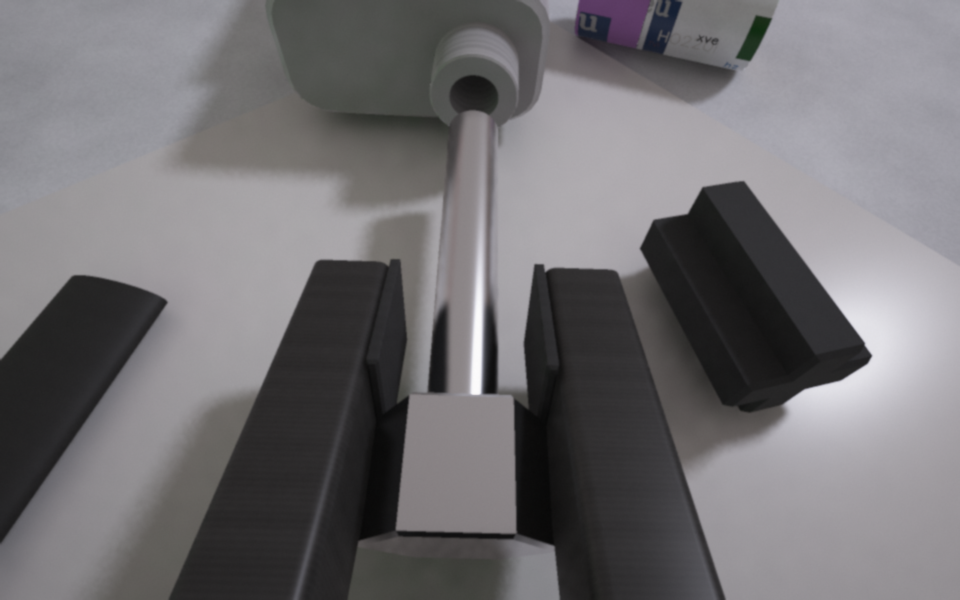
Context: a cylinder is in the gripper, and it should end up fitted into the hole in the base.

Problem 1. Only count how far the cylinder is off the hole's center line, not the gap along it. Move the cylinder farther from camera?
No
